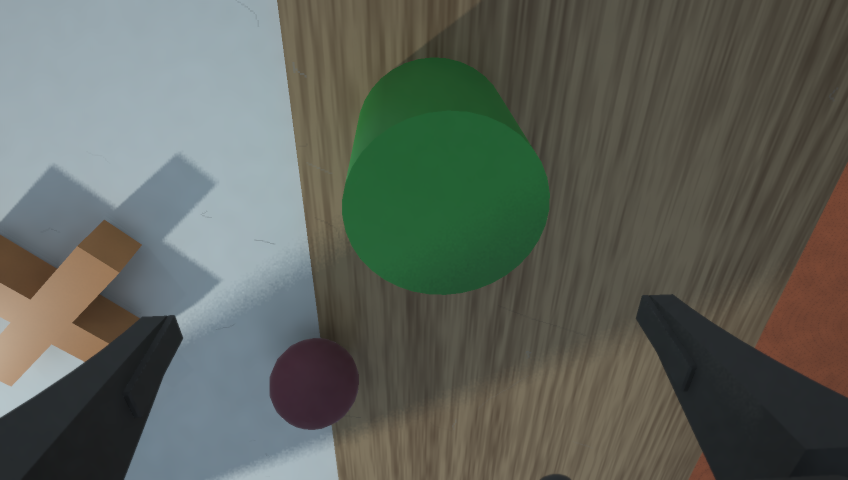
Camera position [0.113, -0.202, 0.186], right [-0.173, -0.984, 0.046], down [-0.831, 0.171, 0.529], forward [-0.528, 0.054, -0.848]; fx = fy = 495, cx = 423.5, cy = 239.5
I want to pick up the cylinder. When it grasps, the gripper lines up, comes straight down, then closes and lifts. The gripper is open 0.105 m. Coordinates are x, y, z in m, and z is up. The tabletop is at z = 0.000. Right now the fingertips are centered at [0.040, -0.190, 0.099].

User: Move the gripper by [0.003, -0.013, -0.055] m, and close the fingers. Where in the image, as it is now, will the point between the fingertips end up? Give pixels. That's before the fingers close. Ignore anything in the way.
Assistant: [447, 186]

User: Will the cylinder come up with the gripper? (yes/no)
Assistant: yes

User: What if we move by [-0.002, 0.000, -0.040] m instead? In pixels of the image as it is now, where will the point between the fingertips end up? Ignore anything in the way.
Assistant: [409, 232]

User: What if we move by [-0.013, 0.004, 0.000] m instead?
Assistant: [406, 359]

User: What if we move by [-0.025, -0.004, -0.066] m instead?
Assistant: [430, 246]
